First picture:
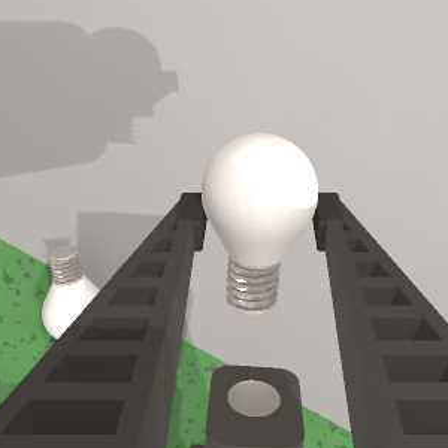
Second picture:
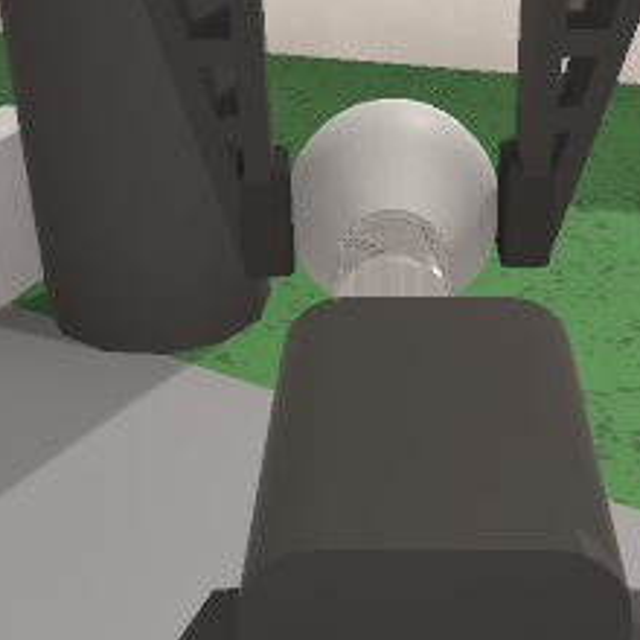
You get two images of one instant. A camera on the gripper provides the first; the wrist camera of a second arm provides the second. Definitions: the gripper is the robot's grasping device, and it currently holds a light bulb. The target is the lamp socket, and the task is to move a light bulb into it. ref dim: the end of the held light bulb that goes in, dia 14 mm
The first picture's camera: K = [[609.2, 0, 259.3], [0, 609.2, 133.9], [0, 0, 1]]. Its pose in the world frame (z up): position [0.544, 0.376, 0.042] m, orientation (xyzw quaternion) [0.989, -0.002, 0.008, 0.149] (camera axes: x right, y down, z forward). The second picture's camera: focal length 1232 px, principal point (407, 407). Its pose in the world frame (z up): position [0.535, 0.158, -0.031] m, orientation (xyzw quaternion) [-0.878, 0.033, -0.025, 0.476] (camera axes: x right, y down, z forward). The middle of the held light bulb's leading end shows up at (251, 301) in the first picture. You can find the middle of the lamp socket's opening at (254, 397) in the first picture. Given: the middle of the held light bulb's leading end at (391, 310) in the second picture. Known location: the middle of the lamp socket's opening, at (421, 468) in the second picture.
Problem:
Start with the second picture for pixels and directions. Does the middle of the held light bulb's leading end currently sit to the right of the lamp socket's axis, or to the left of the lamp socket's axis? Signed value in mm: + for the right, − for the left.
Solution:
-3
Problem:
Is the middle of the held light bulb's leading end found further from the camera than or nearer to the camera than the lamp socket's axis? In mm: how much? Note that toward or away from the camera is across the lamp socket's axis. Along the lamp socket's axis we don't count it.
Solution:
nearer, 1 mm
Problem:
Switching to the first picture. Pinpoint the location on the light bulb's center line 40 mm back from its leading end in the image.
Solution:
(262, 159)
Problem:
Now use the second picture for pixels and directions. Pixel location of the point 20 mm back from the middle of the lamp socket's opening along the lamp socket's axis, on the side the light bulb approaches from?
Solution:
(419, 365)
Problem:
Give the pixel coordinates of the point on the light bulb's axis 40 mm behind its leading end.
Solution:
(393, 186)
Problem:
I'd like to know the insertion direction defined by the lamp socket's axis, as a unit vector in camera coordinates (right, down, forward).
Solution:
[0.00, 0.52, -0.85]
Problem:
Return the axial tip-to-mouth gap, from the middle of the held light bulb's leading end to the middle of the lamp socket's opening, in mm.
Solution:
31 mm
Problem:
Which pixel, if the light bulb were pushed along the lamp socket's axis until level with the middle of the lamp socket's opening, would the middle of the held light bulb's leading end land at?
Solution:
(388, 458)
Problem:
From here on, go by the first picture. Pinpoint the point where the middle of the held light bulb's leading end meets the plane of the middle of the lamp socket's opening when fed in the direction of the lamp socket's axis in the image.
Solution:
(242, 399)
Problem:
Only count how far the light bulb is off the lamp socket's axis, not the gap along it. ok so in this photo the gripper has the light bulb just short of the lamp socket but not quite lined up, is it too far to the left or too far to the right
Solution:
too far to the left
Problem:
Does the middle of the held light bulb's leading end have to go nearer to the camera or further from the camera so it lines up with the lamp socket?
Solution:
further
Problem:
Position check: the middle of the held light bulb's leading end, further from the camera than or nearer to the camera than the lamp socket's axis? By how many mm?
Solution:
nearer, 1 mm
